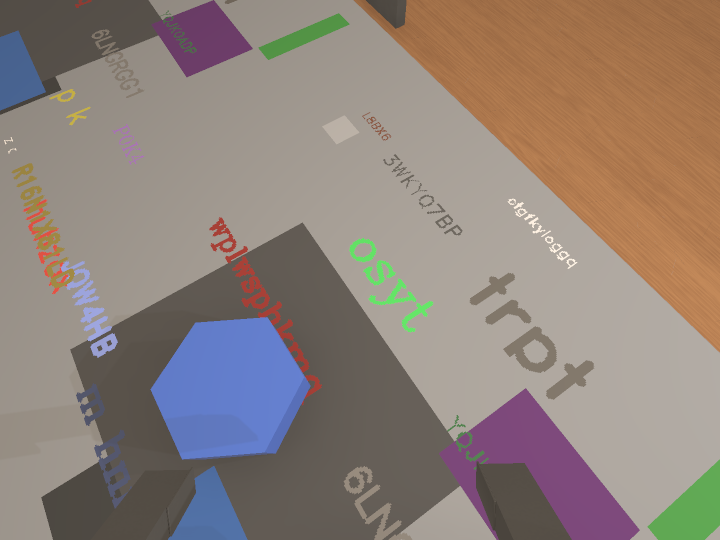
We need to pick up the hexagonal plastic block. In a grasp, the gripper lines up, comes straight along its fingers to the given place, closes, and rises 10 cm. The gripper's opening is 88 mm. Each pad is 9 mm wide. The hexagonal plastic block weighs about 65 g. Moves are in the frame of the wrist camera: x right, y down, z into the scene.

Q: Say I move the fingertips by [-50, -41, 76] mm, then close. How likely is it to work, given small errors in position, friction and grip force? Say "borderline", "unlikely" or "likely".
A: borderline

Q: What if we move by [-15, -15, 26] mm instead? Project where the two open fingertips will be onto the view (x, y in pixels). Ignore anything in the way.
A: [183, 405] and [417, 401]

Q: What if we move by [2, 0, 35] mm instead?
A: [234, 435] and [456, 430]
